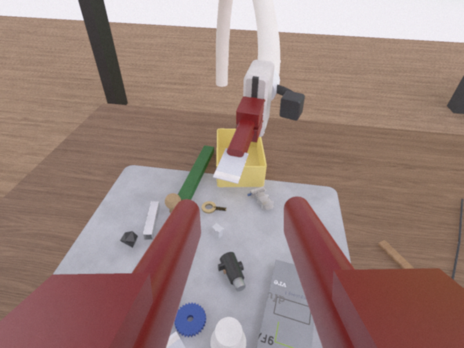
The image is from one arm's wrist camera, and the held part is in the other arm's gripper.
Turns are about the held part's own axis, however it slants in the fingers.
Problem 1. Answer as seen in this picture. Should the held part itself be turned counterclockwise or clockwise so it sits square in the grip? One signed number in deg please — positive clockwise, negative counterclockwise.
-4.3

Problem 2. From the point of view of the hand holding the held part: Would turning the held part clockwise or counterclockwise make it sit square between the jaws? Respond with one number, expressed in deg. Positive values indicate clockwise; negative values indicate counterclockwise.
4.3
